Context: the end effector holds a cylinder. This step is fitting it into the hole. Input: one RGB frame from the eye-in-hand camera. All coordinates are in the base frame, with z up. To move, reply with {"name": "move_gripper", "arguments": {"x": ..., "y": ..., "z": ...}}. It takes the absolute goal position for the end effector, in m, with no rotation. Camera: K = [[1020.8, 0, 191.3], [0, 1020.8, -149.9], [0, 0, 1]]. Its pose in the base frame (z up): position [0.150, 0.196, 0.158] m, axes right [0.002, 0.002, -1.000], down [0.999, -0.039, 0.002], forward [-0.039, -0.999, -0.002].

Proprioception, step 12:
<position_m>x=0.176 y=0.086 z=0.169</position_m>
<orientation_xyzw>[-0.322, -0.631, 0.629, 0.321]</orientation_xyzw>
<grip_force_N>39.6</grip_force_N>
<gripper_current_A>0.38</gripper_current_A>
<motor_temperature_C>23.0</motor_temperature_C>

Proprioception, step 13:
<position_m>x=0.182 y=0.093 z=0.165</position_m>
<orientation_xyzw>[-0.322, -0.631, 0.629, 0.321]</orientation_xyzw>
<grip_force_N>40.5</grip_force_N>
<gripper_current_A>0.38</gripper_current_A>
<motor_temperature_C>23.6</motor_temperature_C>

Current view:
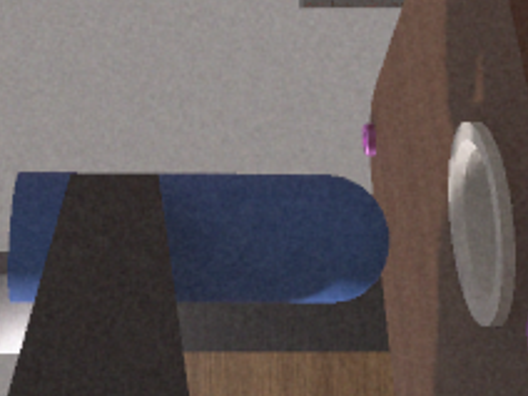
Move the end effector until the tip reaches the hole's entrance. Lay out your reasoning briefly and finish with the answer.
Now at x=0.182 y=0.093 z=0.165
Move by x=-0.005 y=0.012 z=-0.005
x: 0.182 - 0.005 = 0.177
y: 0.093 + 0.012 = 0.105
z: 0.165 - 0.005 = 0.160
Answer: {"name": "move_gripper", "arguments": {"x": 0.177, "y": 0.105, "z": 0.160}}
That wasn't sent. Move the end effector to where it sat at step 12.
{"name": "move_gripper", "arguments": {"x": 0.176, "y": 0.086, "z": 0.169}}
